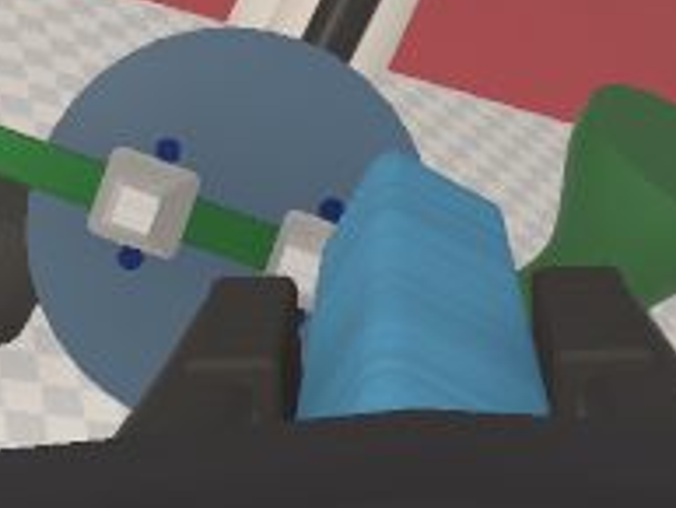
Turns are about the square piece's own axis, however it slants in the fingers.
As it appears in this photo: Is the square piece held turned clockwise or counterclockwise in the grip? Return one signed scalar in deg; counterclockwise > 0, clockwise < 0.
-31.0
